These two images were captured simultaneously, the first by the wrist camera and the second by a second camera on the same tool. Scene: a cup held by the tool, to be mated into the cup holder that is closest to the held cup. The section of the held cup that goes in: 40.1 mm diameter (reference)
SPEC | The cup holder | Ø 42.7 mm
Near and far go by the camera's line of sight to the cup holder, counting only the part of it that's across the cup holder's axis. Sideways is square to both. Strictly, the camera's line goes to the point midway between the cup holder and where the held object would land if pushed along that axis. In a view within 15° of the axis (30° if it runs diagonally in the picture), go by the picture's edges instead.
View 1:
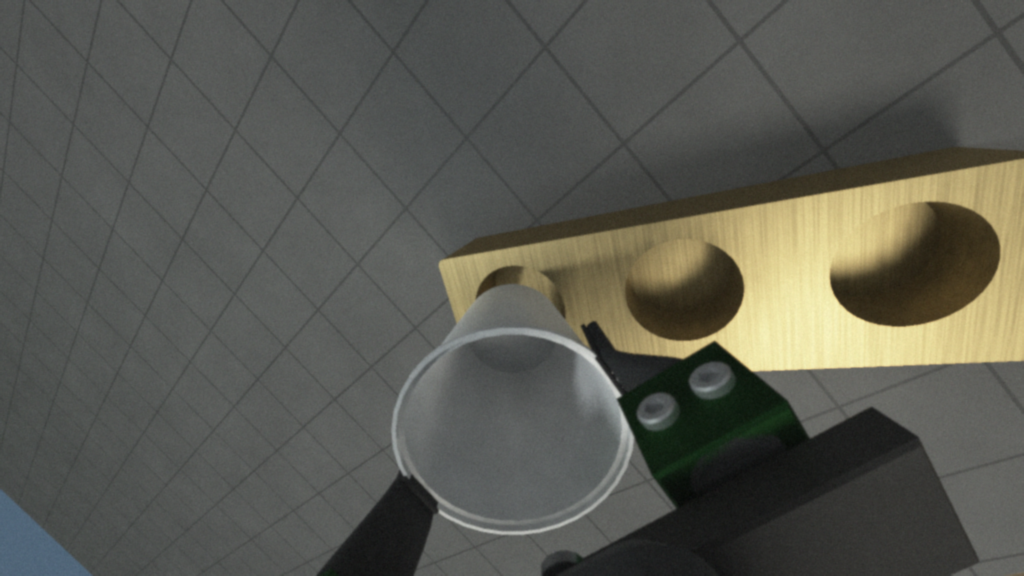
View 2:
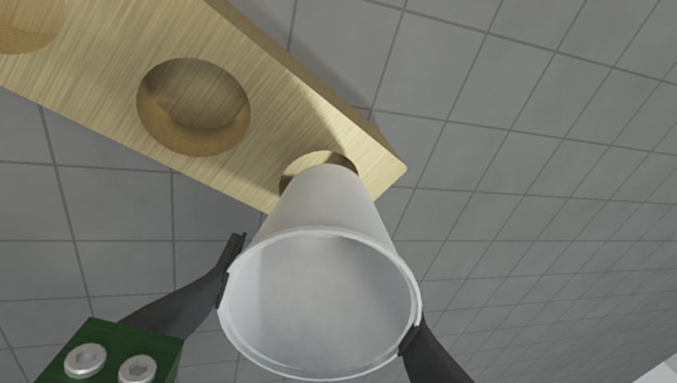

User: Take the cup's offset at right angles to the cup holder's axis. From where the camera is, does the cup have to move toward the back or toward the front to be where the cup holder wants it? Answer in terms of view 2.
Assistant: back

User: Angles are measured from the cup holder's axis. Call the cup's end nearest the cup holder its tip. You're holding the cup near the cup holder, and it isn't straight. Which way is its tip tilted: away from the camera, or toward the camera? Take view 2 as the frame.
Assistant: away

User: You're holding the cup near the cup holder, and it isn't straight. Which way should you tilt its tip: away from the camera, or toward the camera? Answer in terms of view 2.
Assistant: toward

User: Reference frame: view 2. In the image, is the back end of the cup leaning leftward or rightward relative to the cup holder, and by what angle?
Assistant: Leftward, 11°

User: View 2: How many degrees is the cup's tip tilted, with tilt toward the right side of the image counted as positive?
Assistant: 11°
